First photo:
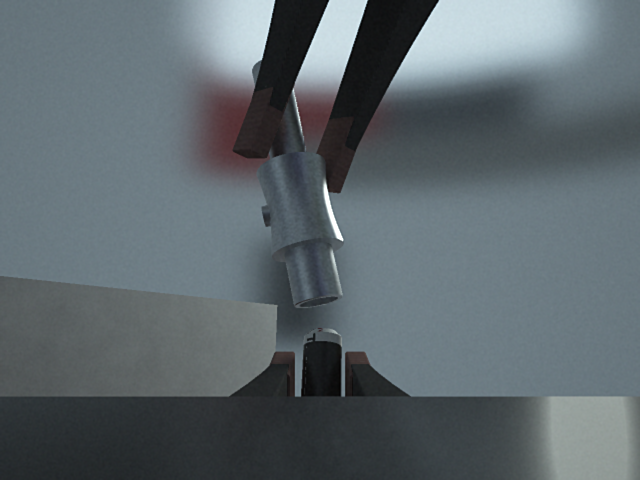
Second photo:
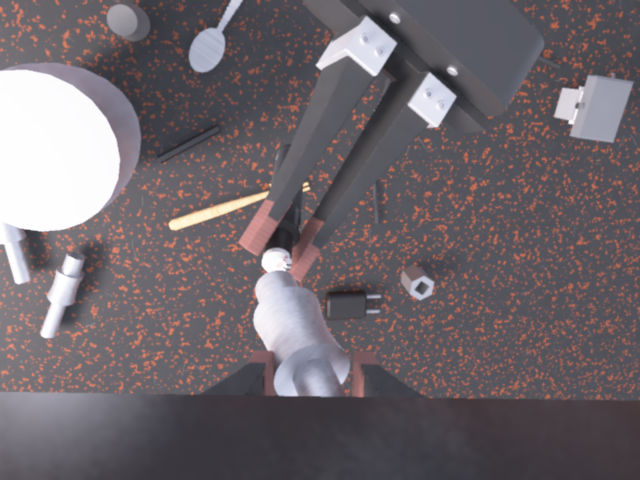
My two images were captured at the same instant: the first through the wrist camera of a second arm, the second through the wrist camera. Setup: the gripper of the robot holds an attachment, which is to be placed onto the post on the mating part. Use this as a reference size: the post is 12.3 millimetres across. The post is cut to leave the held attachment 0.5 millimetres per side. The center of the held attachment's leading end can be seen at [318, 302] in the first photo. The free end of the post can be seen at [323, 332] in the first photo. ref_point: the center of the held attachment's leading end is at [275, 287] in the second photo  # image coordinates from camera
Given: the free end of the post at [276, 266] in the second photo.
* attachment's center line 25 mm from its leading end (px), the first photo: [304, 233]
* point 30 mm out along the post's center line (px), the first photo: [325, 250]
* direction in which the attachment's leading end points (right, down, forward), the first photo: [0.20, 0.94, -0.29]
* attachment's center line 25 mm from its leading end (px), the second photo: [292, 325]
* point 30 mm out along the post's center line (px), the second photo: [270, 312]
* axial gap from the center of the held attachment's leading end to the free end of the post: 1.1 cm
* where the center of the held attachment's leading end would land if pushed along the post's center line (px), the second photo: [277, 271]
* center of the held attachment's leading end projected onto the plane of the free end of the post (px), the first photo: [317, 333]
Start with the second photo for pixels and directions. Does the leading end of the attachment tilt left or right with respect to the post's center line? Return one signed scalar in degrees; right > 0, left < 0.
-18
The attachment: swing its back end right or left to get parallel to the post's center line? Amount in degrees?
18° left
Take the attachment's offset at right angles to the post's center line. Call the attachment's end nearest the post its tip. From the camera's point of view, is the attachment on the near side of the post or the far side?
The far side.
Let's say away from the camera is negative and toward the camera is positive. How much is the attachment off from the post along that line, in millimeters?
-2 mm
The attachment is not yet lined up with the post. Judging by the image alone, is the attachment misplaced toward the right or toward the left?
Toward the right
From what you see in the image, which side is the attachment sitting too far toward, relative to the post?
The right
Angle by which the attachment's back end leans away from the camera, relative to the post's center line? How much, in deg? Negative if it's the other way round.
-4
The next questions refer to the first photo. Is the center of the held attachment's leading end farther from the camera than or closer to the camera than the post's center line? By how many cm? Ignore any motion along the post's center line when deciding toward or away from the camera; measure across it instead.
0.2 cm farther
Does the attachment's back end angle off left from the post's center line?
yes
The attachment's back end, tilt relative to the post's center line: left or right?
left
